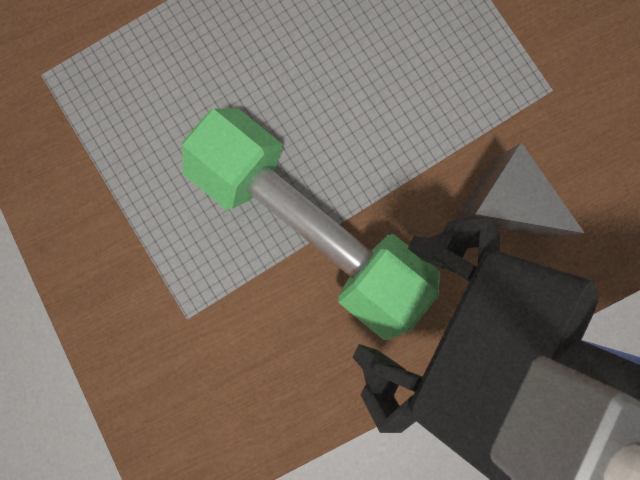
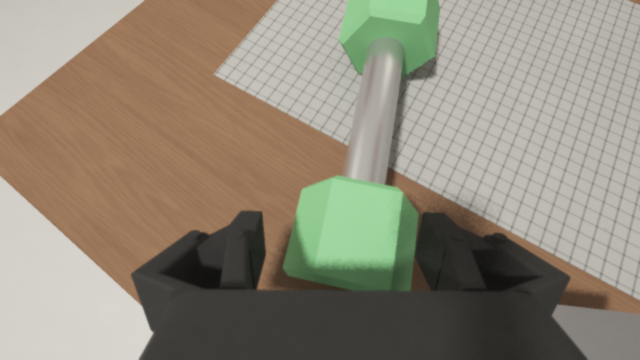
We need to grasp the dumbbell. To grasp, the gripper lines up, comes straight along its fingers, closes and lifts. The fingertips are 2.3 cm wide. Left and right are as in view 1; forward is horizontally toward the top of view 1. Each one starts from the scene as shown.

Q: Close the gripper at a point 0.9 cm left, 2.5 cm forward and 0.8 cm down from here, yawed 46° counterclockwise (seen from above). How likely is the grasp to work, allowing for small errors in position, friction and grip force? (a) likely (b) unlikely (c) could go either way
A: b

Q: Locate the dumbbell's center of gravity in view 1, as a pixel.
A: (309, 221)

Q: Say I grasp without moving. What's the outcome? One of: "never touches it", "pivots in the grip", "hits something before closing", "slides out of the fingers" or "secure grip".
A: slides out of the fingers

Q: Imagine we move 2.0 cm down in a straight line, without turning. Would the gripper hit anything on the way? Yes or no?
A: Yes

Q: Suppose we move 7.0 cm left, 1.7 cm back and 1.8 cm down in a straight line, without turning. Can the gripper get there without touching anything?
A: No
